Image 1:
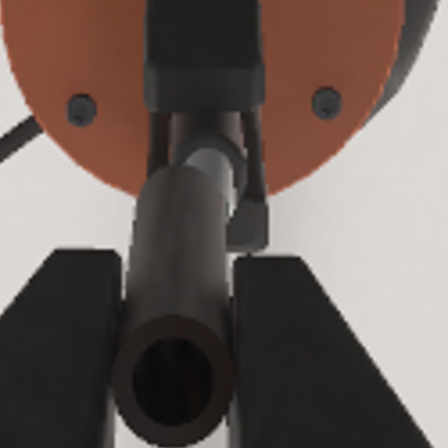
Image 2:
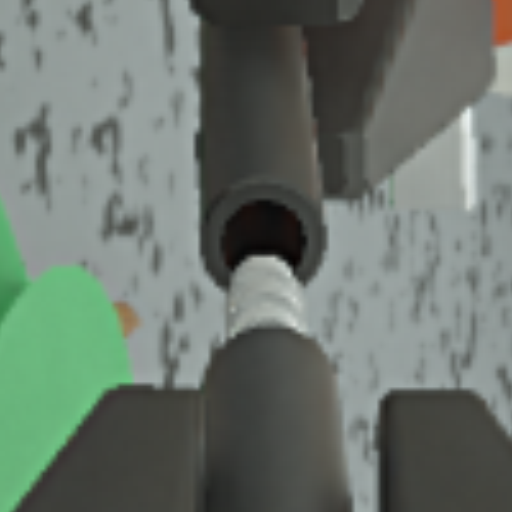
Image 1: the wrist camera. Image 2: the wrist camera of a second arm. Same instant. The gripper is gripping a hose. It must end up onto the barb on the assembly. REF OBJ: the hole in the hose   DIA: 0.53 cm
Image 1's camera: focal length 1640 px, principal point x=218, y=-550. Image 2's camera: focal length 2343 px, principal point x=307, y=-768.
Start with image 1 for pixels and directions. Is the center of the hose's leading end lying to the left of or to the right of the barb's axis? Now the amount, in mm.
2.6 mm left
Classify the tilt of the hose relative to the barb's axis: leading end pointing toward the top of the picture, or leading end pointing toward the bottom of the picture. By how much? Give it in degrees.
0 degrees
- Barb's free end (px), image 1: x=208, y=209
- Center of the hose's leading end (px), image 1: x=179, y=210
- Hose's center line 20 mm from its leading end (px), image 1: x=177, y=278
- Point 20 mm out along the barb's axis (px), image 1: x=210, y=277
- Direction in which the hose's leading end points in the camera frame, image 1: [-0.01, 0.19, 0.98]
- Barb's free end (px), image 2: x=262, y=285
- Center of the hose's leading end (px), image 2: x=263, y=242
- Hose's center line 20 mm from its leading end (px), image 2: x=255, y=117
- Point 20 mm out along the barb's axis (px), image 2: x=255, y=155
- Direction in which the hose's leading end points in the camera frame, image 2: [0.05, 0.01, -1.00]
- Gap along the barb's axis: 0.2 mm
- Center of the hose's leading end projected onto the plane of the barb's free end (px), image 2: x=263, y=243
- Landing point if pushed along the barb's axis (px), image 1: x=179, y=210
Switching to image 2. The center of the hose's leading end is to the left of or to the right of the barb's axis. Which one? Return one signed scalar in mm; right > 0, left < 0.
+0.2
